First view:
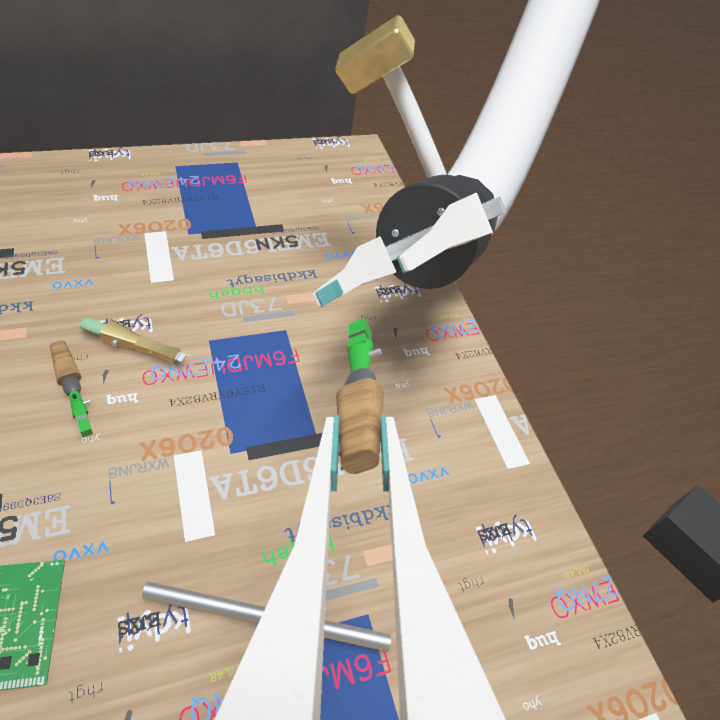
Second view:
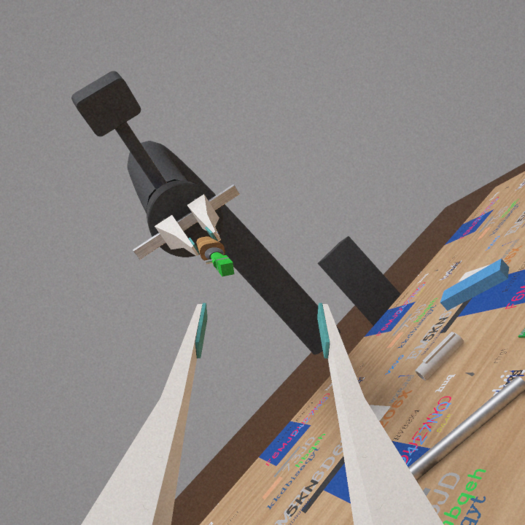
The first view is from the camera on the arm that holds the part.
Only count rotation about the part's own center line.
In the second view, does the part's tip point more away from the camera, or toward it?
toward
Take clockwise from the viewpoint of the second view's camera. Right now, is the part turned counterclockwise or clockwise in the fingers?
clockwise
